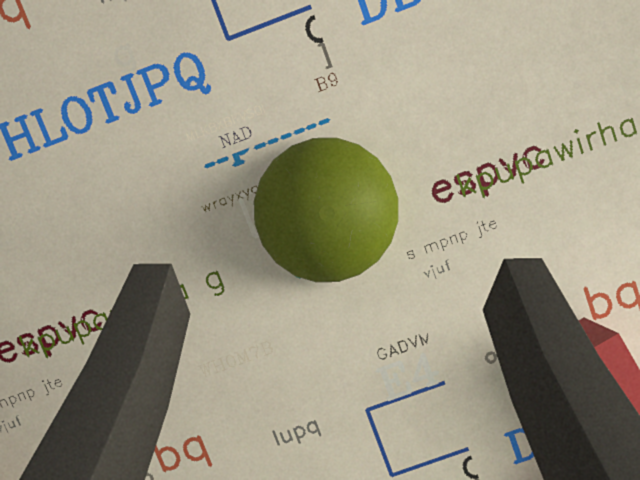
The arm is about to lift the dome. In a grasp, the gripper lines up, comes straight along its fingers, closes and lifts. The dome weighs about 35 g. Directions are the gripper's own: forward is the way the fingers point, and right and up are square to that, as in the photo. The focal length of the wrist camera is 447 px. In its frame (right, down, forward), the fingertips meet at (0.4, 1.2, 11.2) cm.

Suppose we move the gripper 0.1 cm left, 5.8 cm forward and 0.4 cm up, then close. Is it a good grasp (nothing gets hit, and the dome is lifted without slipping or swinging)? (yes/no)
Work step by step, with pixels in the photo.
Open fingertips: (210, 145) and (443, 142)
Their height above the table: 3.7 cm
Way in: clear.
Between the pads: nothing. They close 0.4 cm to the side of it.
Answer: no

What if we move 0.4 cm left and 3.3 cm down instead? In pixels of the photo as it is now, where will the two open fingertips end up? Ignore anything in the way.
(195, 358) and (451, 354)

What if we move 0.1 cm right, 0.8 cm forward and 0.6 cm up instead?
(186, 250) and (494, 245)

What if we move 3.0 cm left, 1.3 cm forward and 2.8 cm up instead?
(32, 170) and (373, 165)

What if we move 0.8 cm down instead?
(188, 309) and (484, 304)

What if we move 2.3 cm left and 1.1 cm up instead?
(70, 261) and (404, 256)

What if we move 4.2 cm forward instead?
(209, 185) and (455, 182)

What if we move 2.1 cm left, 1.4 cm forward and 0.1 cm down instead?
(119, 254) and (401, 250)

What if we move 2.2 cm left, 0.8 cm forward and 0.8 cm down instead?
(114, 285) and (396, 281)
